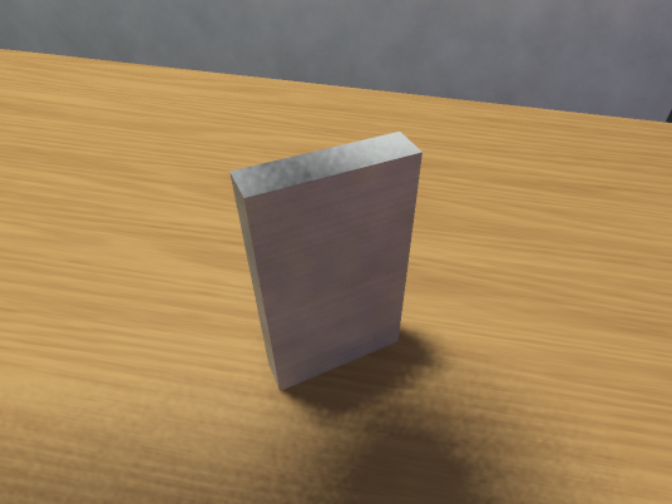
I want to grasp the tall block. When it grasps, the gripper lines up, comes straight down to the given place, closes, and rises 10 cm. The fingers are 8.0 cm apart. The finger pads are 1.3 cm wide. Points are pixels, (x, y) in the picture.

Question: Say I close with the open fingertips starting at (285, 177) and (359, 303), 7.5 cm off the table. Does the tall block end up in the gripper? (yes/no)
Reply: yes
